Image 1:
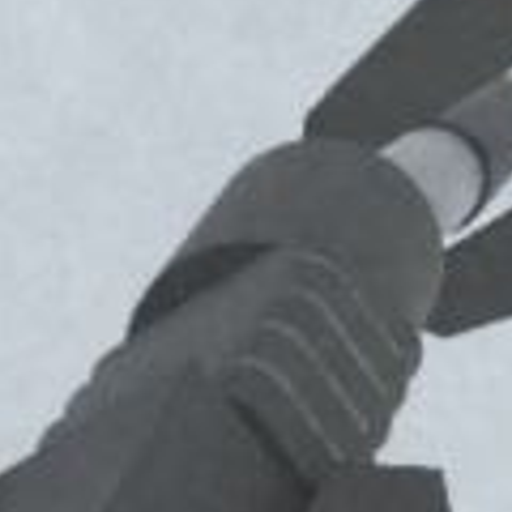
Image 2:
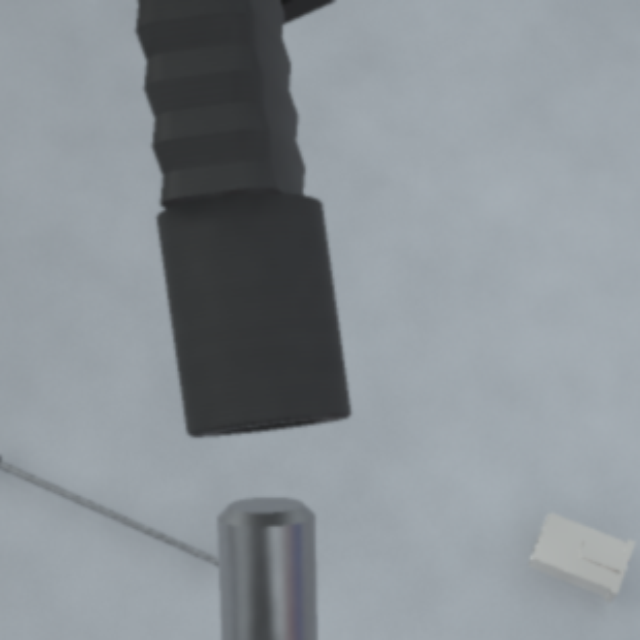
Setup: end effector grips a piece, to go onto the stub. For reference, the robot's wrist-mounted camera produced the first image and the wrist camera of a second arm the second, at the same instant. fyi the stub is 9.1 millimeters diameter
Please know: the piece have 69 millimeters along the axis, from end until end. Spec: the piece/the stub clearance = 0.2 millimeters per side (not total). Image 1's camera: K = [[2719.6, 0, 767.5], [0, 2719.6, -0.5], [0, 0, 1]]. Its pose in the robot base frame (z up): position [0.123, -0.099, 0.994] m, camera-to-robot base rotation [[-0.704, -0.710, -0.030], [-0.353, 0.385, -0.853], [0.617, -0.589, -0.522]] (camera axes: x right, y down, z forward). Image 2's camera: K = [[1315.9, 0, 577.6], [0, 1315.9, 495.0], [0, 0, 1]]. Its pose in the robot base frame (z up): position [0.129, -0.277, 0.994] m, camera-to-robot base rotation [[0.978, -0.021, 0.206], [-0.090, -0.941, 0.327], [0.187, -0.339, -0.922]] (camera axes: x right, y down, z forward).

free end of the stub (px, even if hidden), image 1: (333, 260)
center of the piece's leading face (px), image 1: (326, 250)
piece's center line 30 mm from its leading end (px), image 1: (212, 441)
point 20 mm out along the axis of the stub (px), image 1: (287, 299)
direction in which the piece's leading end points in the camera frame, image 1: [0.04, -0.24, 0.97]
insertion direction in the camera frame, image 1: [-0.03, -0.02, 1.00]
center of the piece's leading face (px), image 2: (270, 427)
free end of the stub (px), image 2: (266, 504)
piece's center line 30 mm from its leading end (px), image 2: (225, 102)
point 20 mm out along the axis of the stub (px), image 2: (260, 291)
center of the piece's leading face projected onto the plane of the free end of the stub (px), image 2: (272, 508)
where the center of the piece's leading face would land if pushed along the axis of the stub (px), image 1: (342, 237)
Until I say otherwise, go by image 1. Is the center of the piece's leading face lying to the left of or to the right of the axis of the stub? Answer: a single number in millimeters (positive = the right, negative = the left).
0.6
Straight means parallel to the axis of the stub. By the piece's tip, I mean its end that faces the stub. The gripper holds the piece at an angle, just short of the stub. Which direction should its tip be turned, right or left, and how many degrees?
Left, 4 degrees
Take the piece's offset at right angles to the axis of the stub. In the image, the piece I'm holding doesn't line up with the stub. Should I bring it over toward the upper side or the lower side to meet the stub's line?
lower
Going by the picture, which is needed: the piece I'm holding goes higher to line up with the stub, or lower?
lower
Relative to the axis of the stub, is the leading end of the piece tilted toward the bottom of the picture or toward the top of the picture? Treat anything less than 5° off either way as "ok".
up
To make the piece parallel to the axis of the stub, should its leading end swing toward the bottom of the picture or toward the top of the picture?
down
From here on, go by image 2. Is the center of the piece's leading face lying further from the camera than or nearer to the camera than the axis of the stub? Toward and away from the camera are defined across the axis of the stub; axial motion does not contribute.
nearer
